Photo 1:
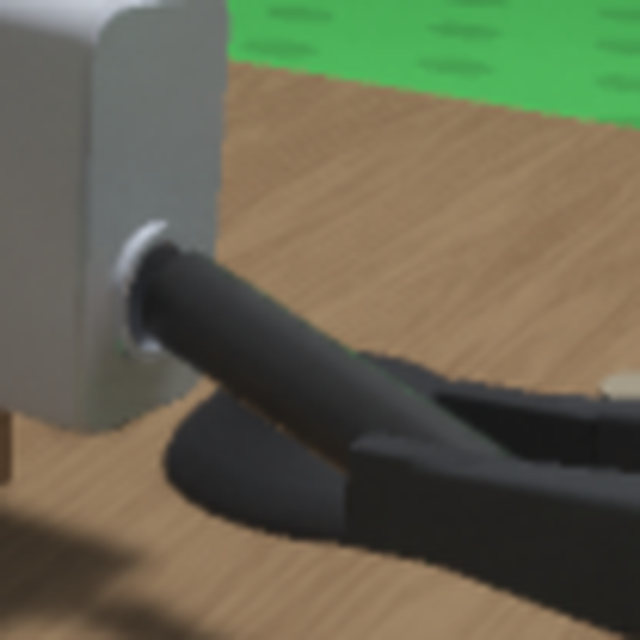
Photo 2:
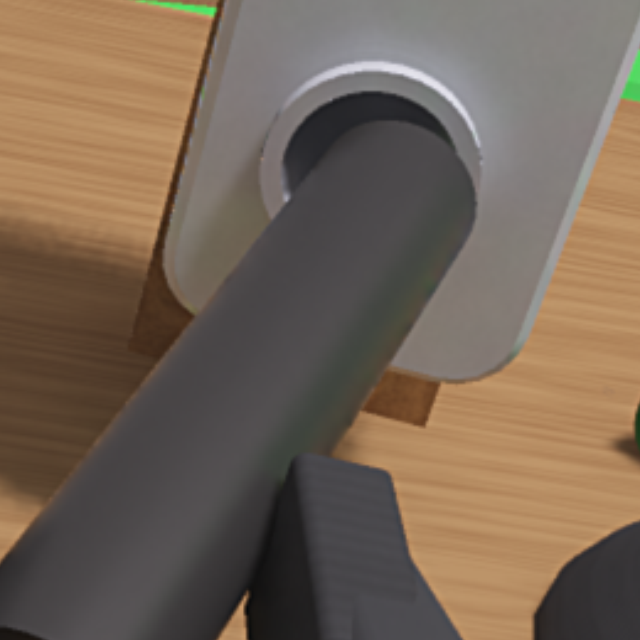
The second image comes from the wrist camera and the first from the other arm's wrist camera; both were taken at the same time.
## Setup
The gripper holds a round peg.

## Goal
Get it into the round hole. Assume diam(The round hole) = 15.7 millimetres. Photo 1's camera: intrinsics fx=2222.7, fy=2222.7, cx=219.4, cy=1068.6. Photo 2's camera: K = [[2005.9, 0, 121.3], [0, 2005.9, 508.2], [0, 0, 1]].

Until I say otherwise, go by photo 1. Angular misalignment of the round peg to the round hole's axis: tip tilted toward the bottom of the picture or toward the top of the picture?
Up

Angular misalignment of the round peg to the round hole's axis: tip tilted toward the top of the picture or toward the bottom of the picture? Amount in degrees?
12.9° up
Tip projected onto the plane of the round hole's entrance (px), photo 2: (396, 187)
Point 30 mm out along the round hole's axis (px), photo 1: (330, 344)
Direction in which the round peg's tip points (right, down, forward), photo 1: [-0.62, -0.59, 0.51]
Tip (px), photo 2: (395, 197)
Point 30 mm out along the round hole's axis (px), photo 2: (364, 329)
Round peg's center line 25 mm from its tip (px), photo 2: (298, 335)

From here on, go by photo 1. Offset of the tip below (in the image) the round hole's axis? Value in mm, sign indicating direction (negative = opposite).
-0.5
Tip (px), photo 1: (180, 298)
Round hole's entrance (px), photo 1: (157, 296)
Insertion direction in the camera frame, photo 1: [-0.82, -0.38, 0.42]
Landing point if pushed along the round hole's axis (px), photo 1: (167, 295)
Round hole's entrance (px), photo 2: (369, 176)

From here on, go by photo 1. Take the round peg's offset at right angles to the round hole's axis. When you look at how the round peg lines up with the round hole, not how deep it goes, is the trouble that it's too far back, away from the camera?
Yes

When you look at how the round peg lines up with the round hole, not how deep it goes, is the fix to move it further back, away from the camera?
No

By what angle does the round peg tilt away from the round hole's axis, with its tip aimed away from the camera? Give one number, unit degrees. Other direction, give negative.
12.2

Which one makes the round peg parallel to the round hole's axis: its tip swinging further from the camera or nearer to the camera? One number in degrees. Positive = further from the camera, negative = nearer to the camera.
-12.2
